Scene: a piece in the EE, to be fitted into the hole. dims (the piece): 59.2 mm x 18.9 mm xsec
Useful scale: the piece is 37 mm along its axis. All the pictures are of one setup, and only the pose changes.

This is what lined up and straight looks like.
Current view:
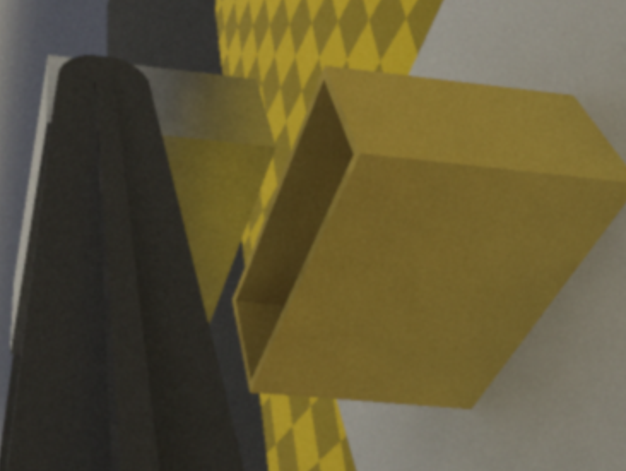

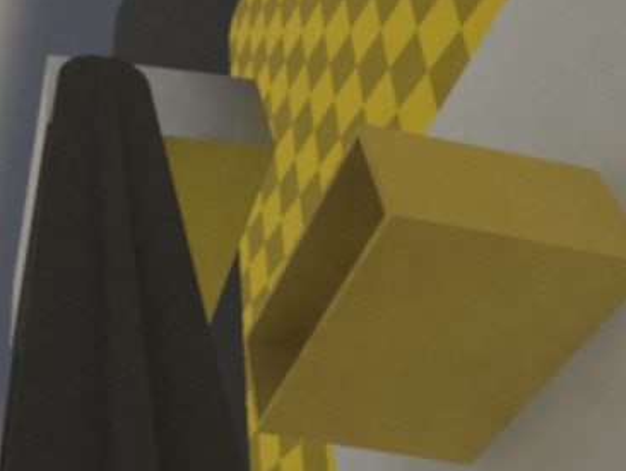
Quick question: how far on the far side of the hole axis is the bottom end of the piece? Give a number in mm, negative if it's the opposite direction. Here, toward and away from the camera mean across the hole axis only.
-4
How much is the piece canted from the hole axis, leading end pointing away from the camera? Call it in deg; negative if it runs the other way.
-1
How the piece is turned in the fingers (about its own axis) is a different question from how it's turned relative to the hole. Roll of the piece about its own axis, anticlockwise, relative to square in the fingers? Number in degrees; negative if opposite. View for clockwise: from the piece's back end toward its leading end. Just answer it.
0
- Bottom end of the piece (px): [222, 233]

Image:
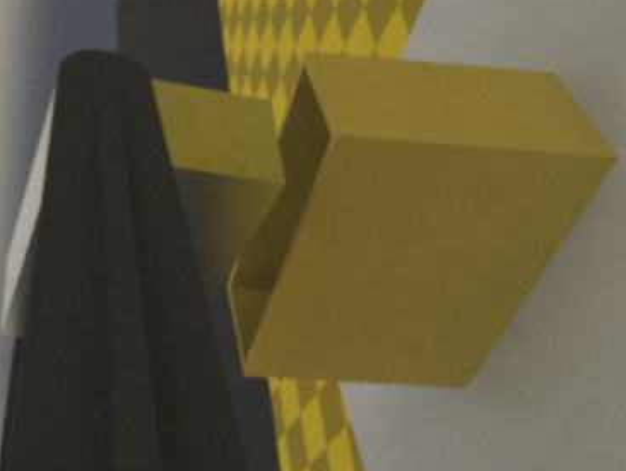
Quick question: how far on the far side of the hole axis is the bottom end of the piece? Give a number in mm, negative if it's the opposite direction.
-1
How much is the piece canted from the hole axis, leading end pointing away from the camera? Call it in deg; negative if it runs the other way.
4
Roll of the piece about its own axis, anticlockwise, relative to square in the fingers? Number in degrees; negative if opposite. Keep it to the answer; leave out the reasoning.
-9
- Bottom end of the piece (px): [219, 240]

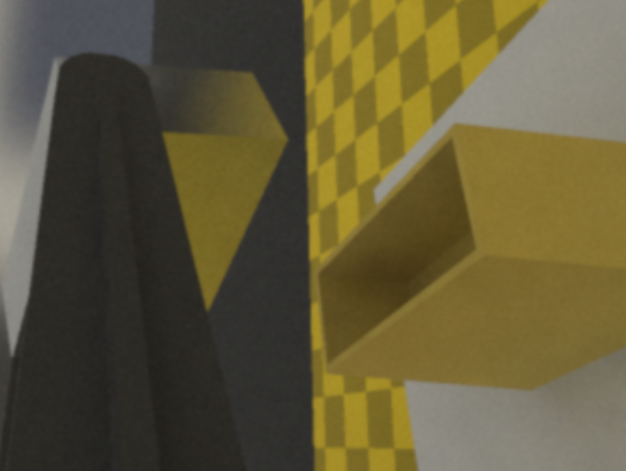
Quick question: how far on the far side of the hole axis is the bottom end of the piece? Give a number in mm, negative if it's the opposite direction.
5
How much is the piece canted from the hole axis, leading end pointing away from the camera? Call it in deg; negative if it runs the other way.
9
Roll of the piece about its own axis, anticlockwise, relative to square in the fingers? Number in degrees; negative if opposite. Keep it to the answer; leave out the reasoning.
0
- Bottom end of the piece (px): [217, 223]

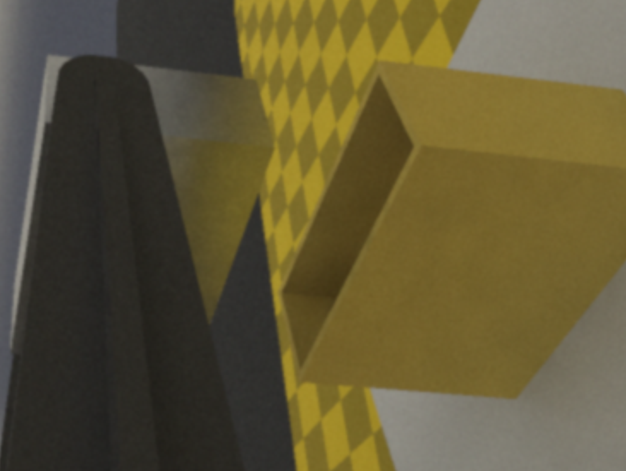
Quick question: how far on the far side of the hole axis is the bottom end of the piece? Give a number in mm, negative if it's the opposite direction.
-2
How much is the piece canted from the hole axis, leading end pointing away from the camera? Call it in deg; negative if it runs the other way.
-1
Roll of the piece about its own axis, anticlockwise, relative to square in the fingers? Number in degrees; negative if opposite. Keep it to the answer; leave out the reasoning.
0
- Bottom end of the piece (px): [222, 234]

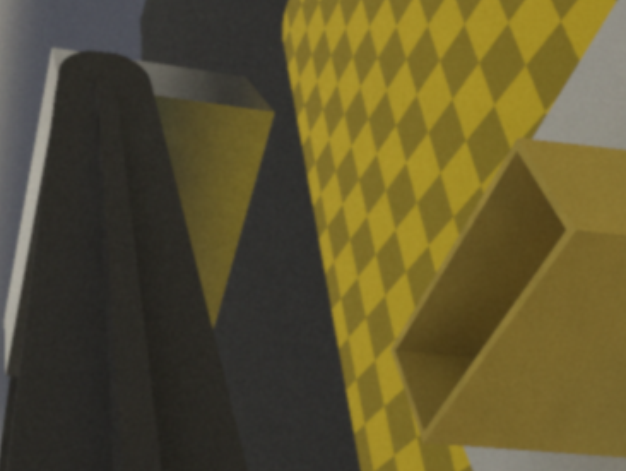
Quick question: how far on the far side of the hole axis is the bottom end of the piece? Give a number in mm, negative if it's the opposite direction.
-3
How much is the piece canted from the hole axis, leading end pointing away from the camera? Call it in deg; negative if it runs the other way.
3
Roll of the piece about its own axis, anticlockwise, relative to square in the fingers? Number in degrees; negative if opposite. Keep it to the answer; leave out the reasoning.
17
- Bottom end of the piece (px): [220, 237]
